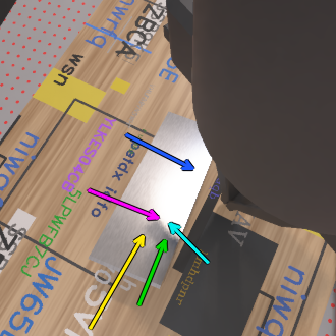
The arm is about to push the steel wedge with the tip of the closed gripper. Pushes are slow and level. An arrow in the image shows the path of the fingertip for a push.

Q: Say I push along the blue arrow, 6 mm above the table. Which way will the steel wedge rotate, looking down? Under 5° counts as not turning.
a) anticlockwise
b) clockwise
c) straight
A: b
